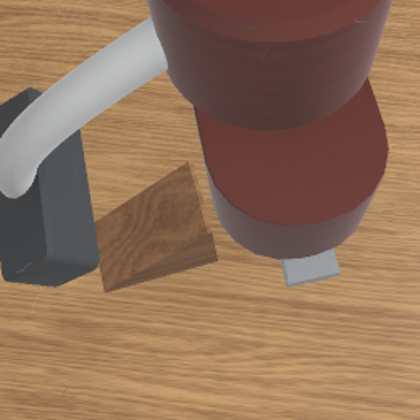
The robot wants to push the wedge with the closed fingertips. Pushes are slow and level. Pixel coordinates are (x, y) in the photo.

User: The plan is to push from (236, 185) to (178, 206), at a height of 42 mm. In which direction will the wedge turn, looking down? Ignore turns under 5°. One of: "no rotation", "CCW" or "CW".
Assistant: no rotation
